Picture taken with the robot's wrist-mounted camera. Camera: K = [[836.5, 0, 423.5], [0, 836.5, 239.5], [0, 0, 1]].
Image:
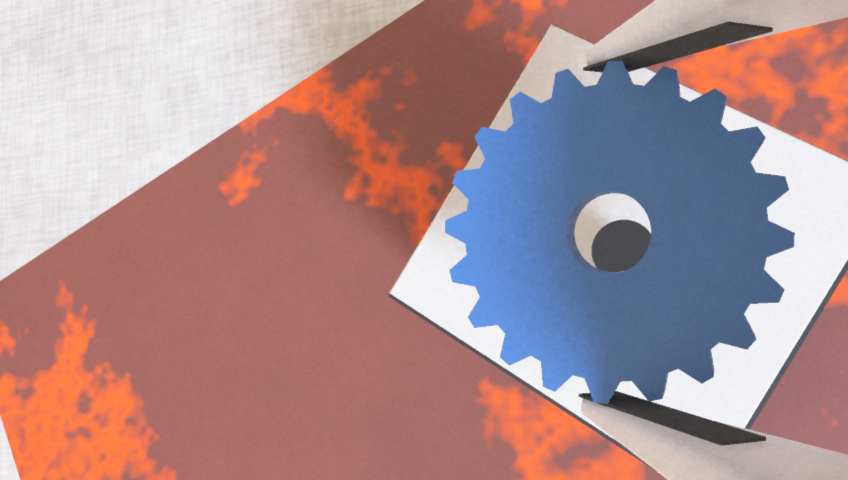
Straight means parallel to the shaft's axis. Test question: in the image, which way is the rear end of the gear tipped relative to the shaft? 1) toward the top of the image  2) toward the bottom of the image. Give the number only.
2
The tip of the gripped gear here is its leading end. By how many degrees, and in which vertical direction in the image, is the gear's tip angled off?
10° up
